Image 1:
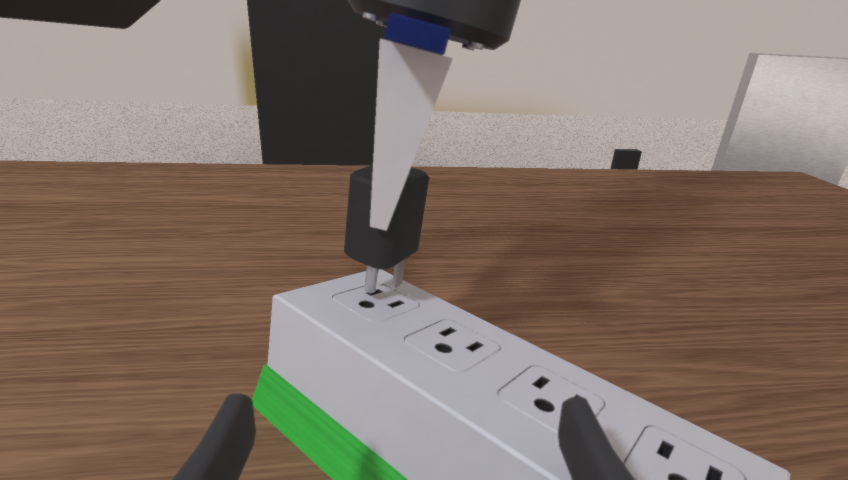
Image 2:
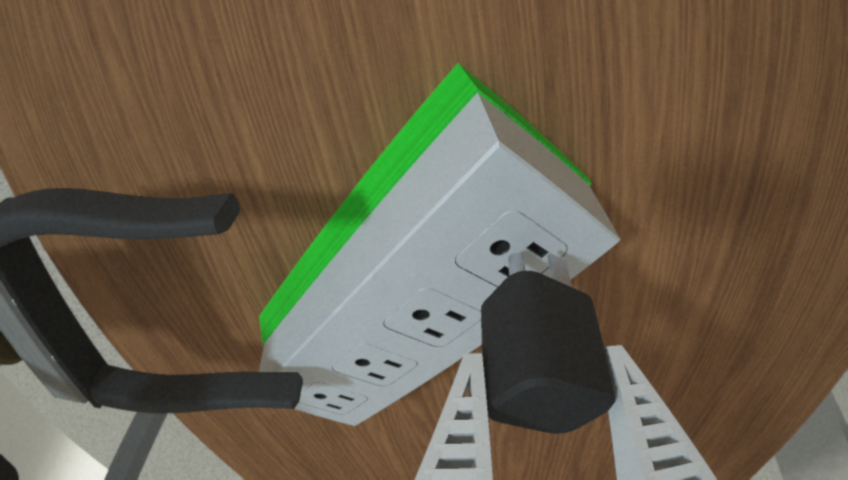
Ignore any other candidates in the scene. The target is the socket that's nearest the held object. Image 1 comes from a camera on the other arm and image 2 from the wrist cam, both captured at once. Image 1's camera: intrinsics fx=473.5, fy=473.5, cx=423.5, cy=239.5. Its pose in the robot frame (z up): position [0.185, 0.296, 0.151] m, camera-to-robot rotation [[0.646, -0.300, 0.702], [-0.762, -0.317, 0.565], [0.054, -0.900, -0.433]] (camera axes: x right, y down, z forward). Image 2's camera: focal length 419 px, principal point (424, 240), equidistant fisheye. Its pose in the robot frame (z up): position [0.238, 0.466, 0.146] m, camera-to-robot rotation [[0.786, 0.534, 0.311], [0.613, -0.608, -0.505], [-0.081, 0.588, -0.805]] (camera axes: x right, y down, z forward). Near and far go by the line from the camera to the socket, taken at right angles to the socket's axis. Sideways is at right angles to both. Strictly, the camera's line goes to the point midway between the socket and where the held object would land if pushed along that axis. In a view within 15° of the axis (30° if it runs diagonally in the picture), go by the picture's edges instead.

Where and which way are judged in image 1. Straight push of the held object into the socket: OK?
No. Tilt the held object's tail end 7 degrees away from the camera, pivoting on its tip. Twist it 11 degrees clockwise, as seen from its tail end. Move the held object 4.7 mm toward the camera. Then push it straight in.
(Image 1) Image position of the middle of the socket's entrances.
(376, 300)
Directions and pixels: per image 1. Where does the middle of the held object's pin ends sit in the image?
(377, 285)
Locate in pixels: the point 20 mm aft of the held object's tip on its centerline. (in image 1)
(383, 243)
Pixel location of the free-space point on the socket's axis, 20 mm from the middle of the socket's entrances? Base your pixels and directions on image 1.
(383, 256)
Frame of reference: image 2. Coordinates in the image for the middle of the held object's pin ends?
(530, 264)
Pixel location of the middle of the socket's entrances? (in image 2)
(512, 255)
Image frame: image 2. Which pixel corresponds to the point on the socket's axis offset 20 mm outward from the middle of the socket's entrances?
(527, 304)
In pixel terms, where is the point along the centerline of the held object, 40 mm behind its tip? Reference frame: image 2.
(547, 378)
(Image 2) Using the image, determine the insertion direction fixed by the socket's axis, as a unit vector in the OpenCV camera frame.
[-0.06, -0.67, 0.74]
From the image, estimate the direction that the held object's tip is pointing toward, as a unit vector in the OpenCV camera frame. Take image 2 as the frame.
[0.07, -0.66, 0.75]
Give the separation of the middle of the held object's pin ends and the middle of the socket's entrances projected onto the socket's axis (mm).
5.0 mm
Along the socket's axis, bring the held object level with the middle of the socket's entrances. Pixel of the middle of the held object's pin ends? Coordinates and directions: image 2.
(527, 253)
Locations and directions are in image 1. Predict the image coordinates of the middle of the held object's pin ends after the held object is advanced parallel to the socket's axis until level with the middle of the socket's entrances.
(376, 295)
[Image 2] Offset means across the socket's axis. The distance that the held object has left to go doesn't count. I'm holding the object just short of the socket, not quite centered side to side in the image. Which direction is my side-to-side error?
Rightward.
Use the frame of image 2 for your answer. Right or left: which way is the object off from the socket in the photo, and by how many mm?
Right, 4.6 mm
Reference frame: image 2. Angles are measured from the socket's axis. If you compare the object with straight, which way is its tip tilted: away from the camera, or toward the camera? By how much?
Away from the camera, 4 degrees
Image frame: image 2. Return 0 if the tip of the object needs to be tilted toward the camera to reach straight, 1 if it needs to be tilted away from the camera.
0
